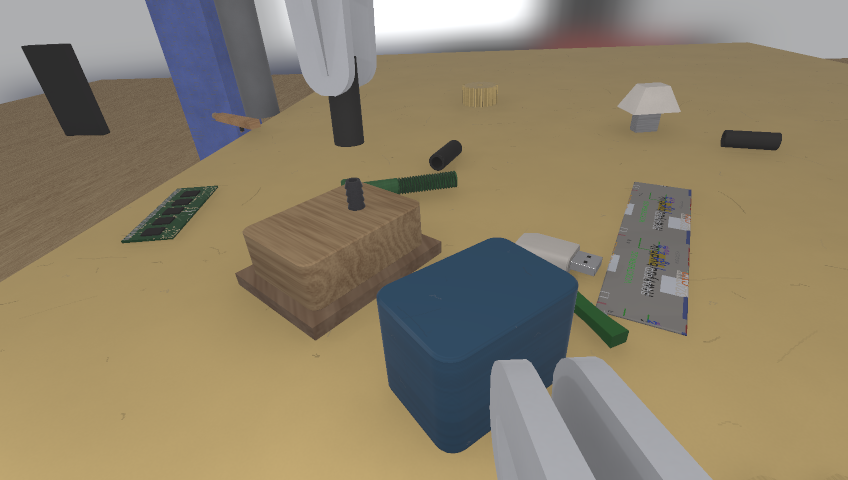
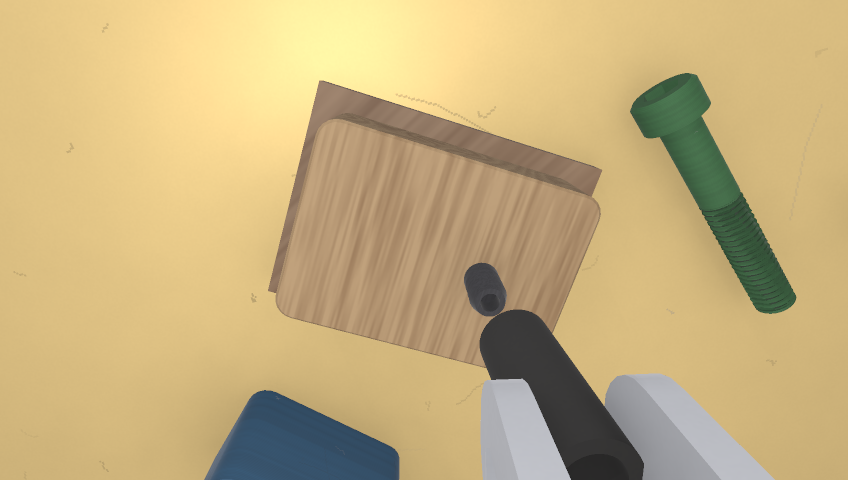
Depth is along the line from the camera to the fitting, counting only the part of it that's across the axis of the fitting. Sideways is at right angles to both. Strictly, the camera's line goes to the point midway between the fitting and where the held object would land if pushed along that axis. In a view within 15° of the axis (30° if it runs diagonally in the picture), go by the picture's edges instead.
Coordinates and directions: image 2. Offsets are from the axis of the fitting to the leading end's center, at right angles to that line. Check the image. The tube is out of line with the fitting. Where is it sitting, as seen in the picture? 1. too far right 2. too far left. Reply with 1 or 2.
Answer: 1
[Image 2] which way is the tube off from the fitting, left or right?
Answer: right
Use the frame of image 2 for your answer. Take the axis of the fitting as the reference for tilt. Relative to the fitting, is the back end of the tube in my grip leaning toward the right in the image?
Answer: Yes
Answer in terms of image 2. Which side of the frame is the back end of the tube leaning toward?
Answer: Right
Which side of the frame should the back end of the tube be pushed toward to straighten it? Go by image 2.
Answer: Left
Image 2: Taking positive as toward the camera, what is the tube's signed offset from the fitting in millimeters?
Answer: -1 mm
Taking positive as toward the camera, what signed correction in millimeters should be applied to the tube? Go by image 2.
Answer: +1 mm
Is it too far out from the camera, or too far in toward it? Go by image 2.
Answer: Too far out from the camera, 1 mm.
